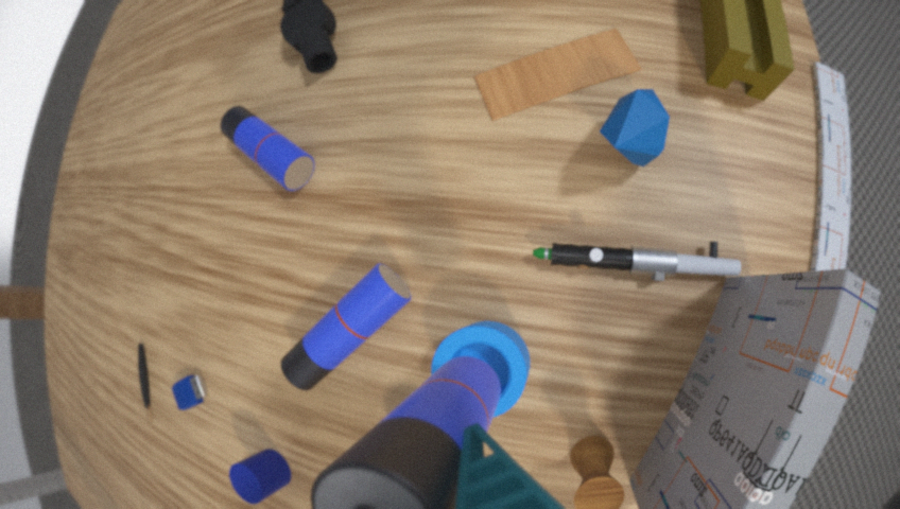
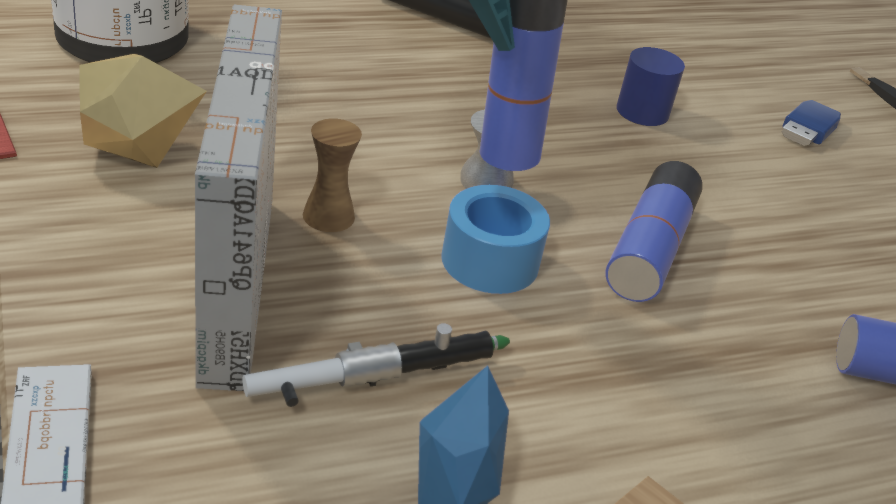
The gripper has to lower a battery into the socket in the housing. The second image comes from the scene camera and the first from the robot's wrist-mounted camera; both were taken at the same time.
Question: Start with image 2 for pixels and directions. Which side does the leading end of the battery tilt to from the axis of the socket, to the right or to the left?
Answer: right

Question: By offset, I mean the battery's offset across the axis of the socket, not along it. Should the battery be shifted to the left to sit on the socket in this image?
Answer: No

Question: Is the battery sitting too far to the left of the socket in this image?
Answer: Yes

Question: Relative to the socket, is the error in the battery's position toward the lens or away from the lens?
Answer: Toward the lens

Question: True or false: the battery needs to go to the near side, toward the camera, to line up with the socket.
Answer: False

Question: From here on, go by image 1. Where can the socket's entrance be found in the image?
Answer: (477, 374)

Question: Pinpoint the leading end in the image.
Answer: (466, 388)

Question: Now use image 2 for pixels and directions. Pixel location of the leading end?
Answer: (510, 155)

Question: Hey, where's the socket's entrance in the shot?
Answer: (500, 213)

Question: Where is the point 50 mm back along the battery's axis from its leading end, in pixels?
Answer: (530, 19)

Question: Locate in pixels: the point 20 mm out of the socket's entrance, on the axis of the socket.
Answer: (510, 167)

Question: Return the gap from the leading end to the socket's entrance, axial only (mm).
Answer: 27 mm

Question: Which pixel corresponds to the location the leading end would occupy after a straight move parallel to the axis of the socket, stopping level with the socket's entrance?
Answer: (497, 217)

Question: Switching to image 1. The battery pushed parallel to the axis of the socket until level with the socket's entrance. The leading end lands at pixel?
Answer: (483, 370)
